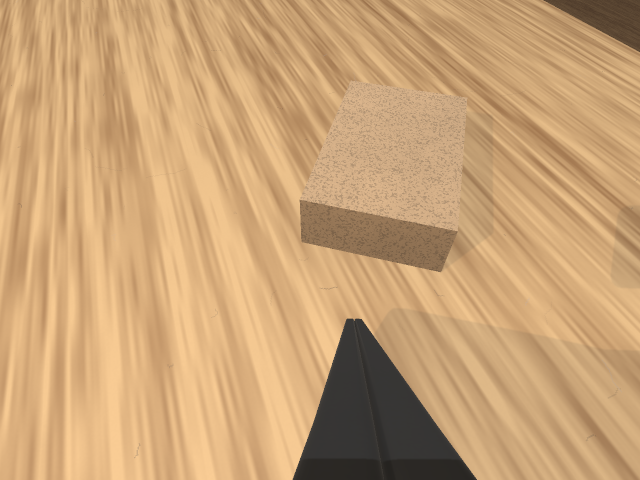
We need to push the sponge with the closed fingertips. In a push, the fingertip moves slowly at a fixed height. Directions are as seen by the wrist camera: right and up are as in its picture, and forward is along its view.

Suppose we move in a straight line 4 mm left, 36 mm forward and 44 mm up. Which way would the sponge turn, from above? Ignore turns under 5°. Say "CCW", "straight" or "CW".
CW

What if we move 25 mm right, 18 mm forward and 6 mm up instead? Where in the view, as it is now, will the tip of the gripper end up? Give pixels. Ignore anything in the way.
(416, 306)

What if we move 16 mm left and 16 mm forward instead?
(306, 324)

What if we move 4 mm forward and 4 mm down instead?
(352, 342)
